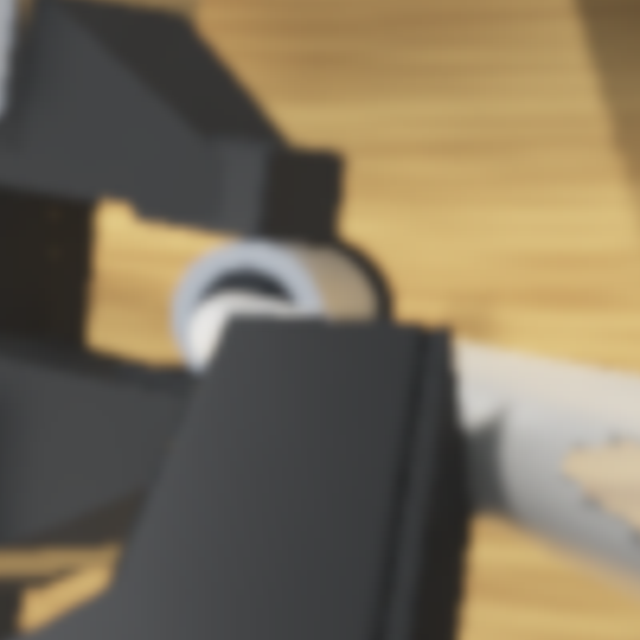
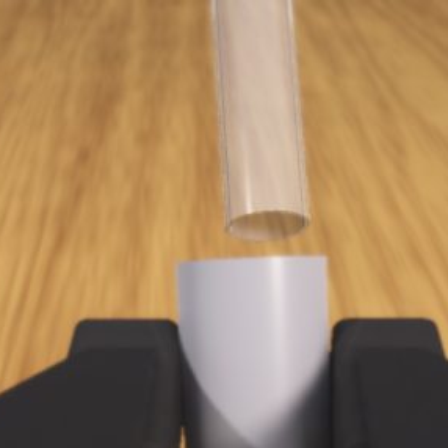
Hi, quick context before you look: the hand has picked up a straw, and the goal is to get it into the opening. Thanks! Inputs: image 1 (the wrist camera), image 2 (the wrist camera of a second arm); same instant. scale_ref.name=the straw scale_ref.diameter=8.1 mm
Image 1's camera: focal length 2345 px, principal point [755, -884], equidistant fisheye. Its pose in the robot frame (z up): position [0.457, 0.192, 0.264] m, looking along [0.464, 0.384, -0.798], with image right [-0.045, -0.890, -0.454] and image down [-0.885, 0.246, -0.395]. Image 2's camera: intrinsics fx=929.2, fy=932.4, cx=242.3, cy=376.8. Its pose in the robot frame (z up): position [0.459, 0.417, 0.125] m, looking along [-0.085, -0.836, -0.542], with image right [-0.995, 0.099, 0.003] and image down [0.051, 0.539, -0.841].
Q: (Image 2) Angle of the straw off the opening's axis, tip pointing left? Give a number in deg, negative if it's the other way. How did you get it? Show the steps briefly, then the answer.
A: Tip at [267, 226]
10 mm back along its center line: [260, 129]
If it were straight, that would be at [263, 119]
The difference has a component of 2.9 px left
At about 10.45 px/mm, that's 2.9 / 10.45 = 0.3 mm
Its back end leans asin(0.3 / 10) = 2° that way, so its tip points right
Answer: -2

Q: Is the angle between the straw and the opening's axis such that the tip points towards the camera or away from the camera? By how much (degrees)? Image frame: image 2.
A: Towards, 18°

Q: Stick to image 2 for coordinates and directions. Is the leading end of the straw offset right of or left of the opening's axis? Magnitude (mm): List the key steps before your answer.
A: Tip at [267, 226], opening at [250, 259]
Gap along the axis ≈ 3.0 mm
Pushed straight in, it lands at [268, 258]
Its miss has a component of 18.2 px right
Scale that way ≈ 10.45 px/mm
Offset = 18.2 / 10.45 = 1.7 mm
Answer: Right, 1.7 mm

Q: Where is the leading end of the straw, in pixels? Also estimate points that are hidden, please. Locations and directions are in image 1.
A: [235, 336]

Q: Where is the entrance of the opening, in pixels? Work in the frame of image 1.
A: [247, 318]

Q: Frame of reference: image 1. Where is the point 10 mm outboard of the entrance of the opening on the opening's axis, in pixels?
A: [224, 320]

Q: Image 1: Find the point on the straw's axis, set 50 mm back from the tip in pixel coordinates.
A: [307, 364]

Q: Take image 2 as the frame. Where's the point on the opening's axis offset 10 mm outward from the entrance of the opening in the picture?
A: [246, 153]

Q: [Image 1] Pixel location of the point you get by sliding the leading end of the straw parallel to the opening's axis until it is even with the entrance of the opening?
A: [242, 335]

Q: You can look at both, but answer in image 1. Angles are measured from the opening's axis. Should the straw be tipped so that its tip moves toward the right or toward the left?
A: Its tip should move toward the right.
